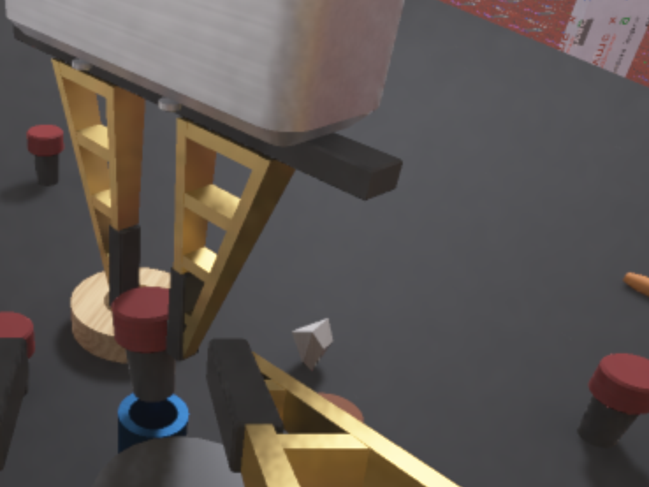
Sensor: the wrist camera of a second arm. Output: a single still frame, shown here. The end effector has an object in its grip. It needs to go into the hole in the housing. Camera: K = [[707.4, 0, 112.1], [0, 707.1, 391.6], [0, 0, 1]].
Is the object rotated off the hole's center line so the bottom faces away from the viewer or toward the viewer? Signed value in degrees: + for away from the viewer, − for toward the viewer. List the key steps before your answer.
If it were straight, the object would be seen about 49° from end-on
It's seen about 55° from end-on
Its top leans 55 - 49 = 6° away from the viewer, so its bottom points toward the viewer
Answer: -6
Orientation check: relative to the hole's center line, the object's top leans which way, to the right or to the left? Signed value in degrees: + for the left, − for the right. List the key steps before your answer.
Bottom at (153, 389)
30 mm back along its center line: (148, 304)
If it were straight, that would be at (157, 310)
The difference has a component of 9.5 px to the left
At about 3.47 px/mm, that's 9.5 / 3.47 = 2.7 mm
Its top leans asin(2.7 / 30) = 5° that way, so its bottom points to the right
Answer: +5
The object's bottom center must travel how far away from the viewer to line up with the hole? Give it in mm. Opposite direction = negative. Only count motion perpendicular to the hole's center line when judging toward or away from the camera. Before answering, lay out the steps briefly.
Bottom at (153, 389), hole at (153, 412)
Gap along the axis ≈ 6.6 mm
Pushed straight in, it lands at (153, 405)
Its miss has a component of 6.9 px away from the viewer
Scale that way ≈ 2.11 px/mm
Offset = 6.9 / 2.11 = 3.3 mm
Answer: -3.3
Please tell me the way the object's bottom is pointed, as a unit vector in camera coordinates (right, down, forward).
[0.09, 0.82, 0.57]
